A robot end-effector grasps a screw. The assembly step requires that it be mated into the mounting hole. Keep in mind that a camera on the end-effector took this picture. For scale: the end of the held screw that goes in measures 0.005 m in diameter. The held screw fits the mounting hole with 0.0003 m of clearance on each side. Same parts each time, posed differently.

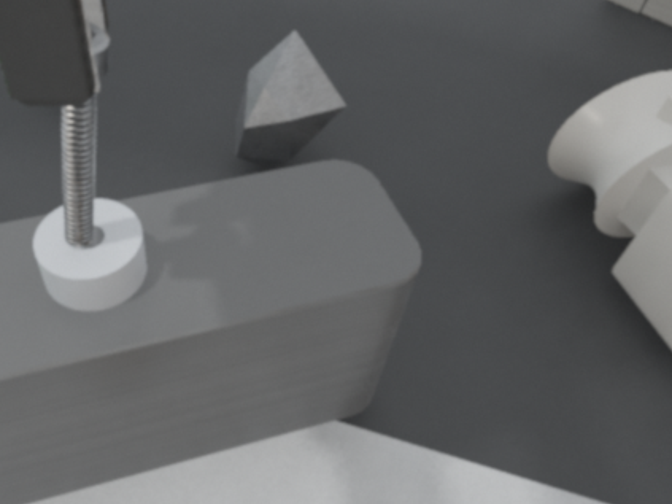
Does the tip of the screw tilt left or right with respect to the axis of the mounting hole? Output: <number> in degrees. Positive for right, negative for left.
-9
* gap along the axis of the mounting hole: 1 mm

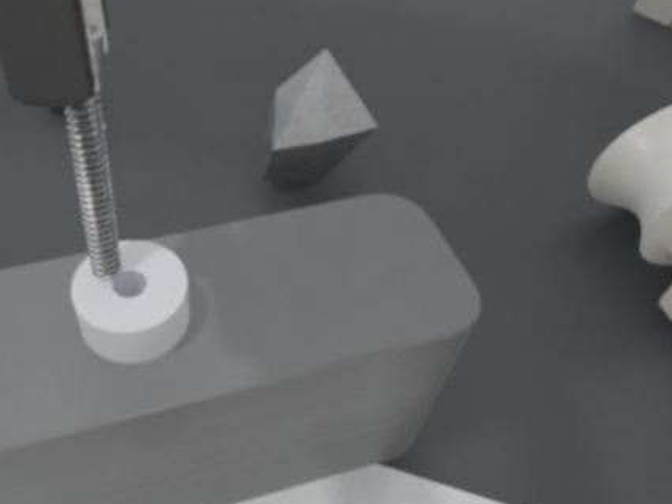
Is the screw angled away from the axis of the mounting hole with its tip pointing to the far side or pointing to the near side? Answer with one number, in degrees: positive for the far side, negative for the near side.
-12
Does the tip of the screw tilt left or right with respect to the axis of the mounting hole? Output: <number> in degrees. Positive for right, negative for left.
-2
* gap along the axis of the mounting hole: 1 mm

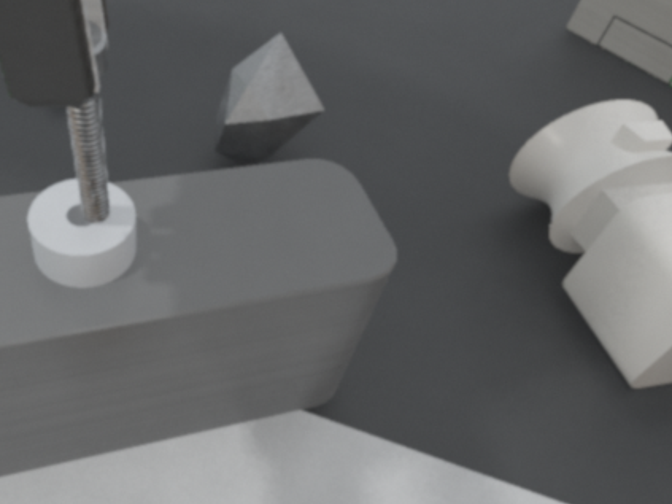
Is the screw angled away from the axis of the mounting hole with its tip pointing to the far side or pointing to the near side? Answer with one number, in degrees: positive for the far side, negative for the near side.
8
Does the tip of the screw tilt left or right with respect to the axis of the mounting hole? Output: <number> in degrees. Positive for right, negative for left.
2
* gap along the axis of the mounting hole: 0 mm

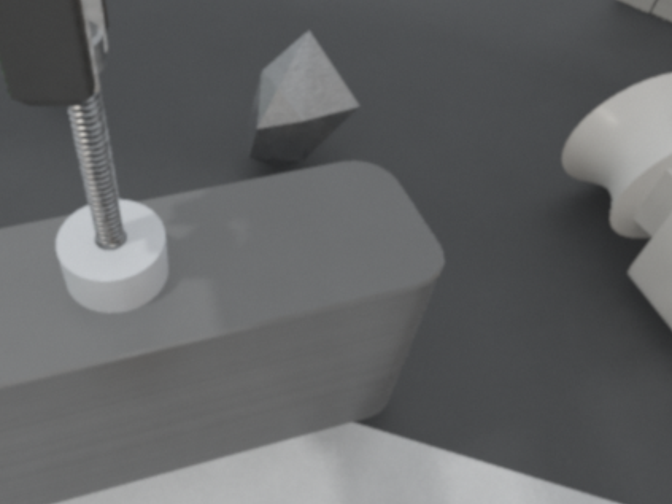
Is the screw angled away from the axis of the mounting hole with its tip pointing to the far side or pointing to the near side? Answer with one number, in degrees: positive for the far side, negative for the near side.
0
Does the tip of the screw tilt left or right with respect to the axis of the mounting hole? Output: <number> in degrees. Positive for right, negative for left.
0
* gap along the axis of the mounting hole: 0 mm

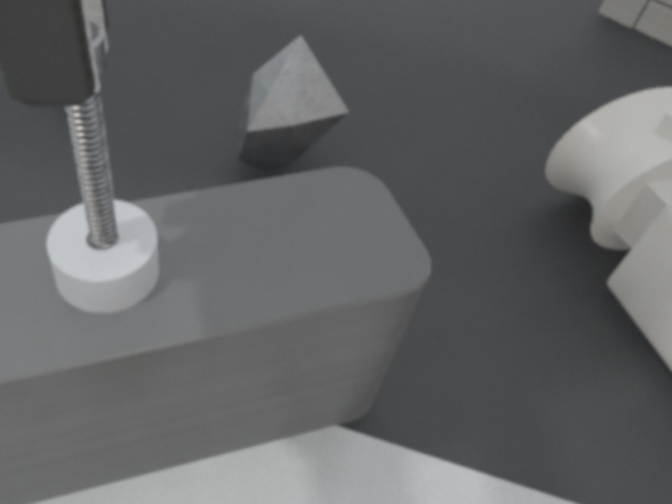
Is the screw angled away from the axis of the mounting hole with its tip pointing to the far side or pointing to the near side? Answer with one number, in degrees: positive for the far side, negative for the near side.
0
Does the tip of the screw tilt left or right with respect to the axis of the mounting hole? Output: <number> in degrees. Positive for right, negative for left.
0
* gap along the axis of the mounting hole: 0 mm

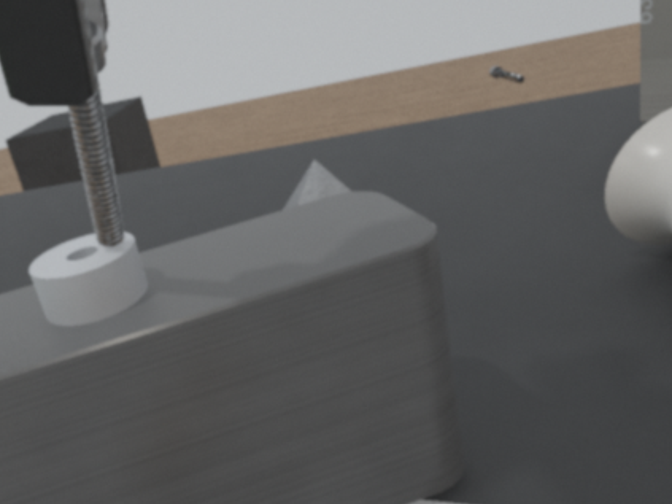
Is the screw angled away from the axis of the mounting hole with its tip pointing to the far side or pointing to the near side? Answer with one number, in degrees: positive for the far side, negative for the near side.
30
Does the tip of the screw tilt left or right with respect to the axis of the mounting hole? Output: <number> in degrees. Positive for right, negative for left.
-4
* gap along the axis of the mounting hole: 2 mm

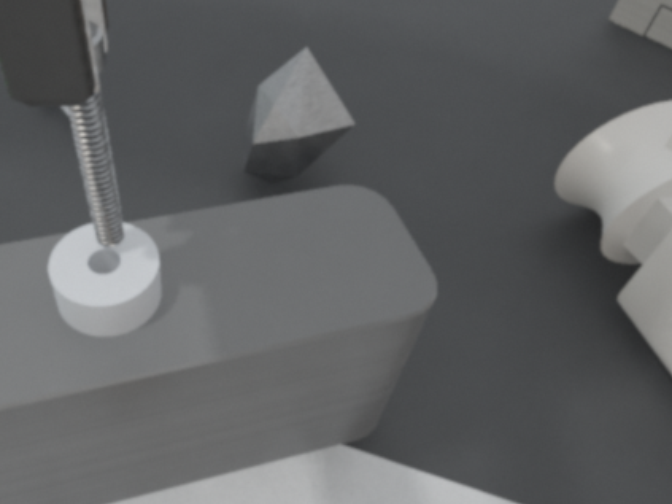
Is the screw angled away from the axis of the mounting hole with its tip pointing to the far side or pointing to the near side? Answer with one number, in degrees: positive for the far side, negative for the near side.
0
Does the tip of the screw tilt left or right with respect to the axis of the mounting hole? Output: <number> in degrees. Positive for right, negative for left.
2
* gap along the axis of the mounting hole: 2 mm

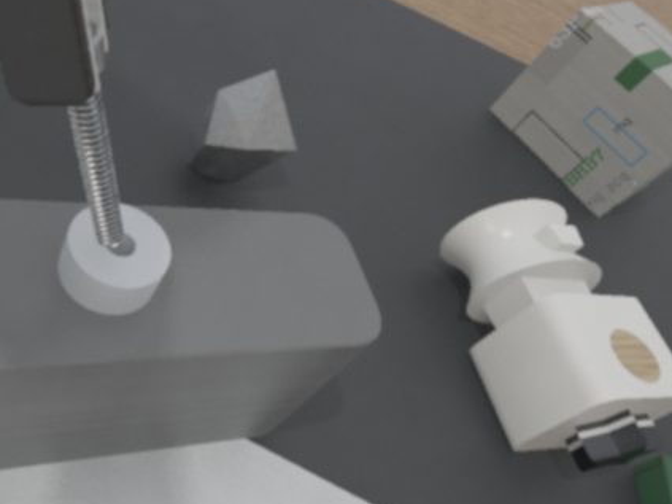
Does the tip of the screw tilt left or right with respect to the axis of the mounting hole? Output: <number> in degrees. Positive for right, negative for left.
22
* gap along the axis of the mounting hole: 3 mm
